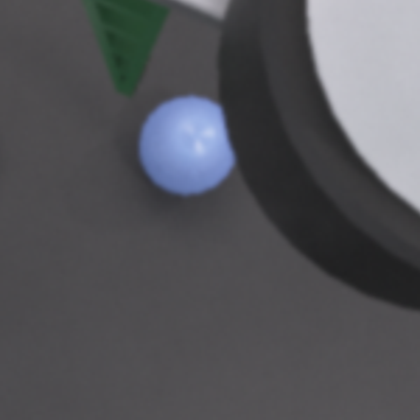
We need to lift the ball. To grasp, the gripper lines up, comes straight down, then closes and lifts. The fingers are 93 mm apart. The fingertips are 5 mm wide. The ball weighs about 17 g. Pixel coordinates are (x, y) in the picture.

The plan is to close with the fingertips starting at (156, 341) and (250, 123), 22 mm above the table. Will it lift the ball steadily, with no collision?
No.
